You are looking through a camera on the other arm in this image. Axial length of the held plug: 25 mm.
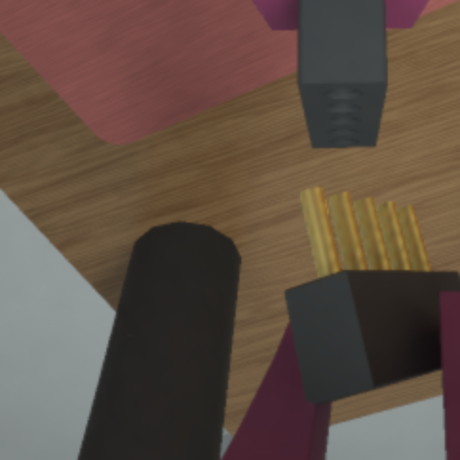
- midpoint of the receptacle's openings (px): (343, 121)
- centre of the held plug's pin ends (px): (363, 200)
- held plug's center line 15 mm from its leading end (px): (389, 302)
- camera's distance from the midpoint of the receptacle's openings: 11.5 cm
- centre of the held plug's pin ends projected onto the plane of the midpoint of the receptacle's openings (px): (361, 133)
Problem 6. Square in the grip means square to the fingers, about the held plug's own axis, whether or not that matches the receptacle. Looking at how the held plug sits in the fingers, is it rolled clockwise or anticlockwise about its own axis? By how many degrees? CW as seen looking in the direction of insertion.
22° anticlockwise
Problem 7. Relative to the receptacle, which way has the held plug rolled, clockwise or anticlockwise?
anticlockwise
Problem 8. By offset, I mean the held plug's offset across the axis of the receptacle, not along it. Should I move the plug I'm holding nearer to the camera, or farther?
I should move it nearer.
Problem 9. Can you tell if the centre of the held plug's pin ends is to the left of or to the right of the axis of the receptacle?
right
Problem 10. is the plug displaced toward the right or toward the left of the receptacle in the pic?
toward the right
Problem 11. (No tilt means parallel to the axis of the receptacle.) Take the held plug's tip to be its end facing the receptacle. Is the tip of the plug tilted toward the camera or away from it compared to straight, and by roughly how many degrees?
Away from the camera, 6°
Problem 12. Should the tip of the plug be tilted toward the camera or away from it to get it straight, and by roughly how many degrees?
Toward the camera, 6°
